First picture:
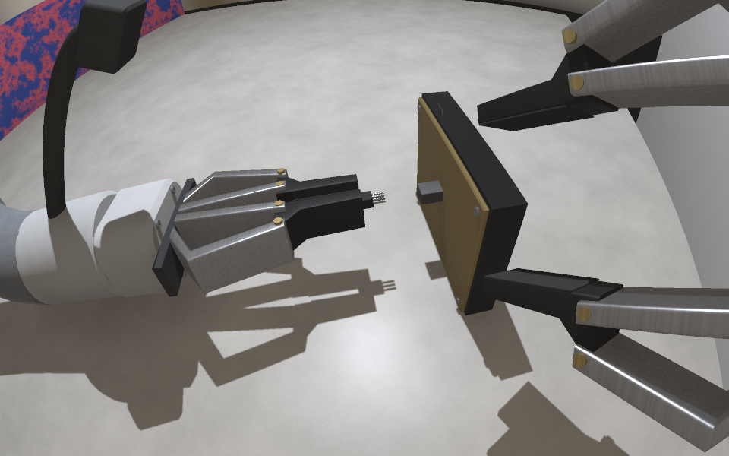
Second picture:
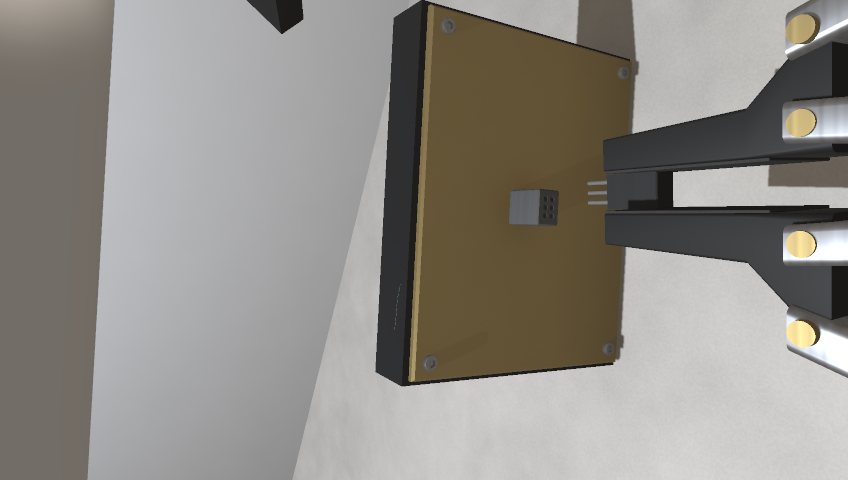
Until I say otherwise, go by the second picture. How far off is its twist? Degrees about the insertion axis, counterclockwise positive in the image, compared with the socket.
+6
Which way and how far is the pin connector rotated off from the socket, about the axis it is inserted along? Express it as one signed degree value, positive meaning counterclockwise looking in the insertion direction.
+6°
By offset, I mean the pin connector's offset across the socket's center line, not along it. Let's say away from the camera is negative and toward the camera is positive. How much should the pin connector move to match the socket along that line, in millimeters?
-4.5 mm
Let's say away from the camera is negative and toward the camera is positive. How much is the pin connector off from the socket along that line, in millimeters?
+4.5 mm
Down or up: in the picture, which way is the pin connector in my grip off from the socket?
up
